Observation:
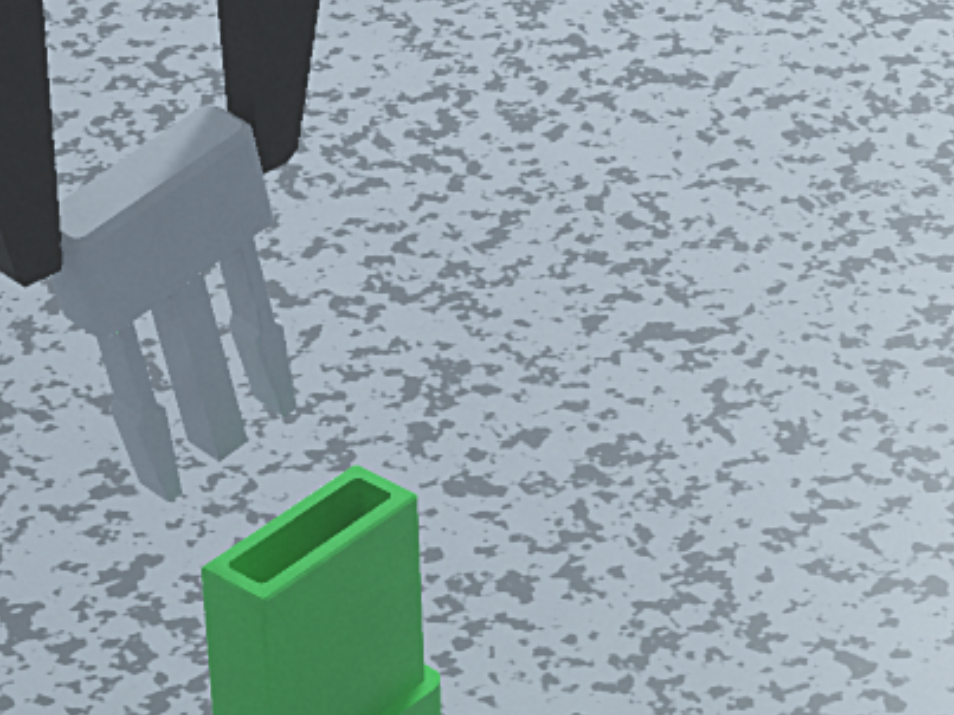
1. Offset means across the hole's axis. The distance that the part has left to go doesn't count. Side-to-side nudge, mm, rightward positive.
10.4 mm
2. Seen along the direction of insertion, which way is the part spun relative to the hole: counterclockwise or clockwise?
It's spun clockwise.
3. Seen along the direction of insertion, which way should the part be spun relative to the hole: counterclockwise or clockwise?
It should be spun counterclockwise.
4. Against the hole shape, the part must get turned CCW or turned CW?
CCW
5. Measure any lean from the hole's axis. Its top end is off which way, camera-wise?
Toward the camera.
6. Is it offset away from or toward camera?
Away
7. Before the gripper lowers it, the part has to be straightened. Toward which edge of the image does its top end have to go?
Right
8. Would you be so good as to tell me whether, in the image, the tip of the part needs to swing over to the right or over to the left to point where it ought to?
It needs to swing 8° over to the left.
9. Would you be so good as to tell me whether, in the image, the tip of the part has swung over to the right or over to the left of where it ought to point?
It has swung 8° over to the right.
